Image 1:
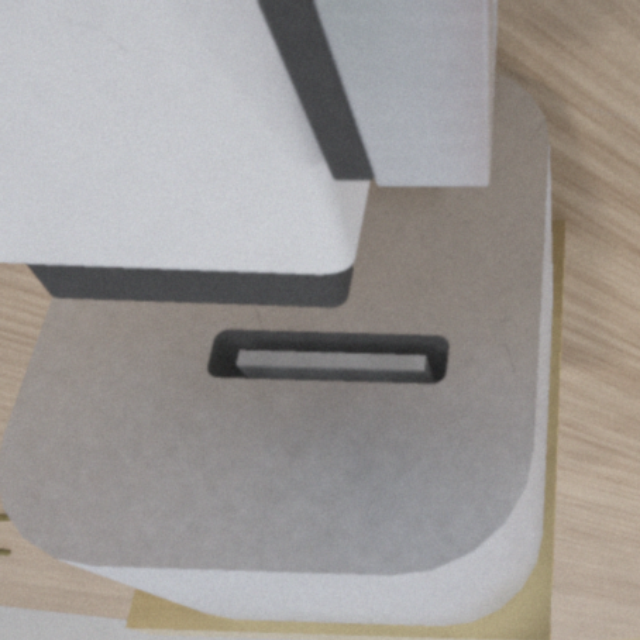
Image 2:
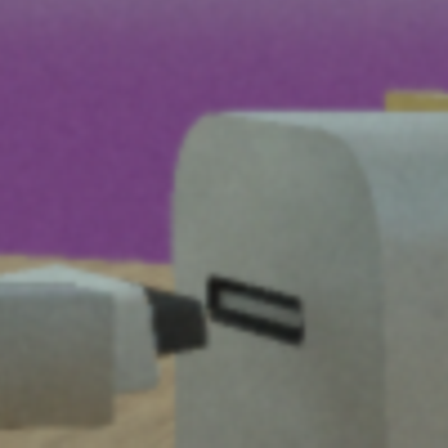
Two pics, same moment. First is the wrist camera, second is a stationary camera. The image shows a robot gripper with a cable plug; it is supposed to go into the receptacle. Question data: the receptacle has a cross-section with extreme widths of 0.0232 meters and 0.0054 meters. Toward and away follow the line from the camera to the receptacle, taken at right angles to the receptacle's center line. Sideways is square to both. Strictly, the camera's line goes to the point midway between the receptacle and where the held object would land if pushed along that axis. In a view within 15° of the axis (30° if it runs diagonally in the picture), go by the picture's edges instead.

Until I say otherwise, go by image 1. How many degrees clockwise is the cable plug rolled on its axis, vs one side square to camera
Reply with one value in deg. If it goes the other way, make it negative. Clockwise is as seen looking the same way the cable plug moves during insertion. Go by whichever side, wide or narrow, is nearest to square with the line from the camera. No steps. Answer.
32
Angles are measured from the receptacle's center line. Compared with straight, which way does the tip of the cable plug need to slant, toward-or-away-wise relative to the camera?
Away from the camera
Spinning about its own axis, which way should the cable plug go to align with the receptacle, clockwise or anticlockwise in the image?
It should go clockwise.
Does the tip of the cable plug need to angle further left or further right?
Further right
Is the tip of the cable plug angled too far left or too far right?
Too far left
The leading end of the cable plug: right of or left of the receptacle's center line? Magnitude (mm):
left, 5 mm
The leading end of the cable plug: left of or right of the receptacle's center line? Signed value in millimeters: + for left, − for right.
5
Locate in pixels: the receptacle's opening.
(329, 356)
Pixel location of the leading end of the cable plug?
(205, 280)
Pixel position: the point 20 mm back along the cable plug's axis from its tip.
(83, 39)
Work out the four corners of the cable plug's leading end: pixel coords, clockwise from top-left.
(67, 251), (356, 262), (346, 310), (44, 300)
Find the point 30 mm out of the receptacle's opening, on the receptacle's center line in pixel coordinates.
(185, 119)
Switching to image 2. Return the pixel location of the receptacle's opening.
(253, 309)
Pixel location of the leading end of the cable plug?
(165, 312)
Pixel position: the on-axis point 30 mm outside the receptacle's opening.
(9, 317)
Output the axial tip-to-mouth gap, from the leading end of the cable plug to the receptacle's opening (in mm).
14 mm
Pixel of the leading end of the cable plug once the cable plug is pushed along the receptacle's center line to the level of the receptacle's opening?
(277, 308)
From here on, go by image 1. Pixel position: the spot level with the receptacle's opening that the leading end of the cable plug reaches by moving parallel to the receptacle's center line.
(268, 361)
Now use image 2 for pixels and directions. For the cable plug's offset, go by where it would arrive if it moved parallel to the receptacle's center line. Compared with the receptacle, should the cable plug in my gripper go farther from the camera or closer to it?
It should go farther from the camera.
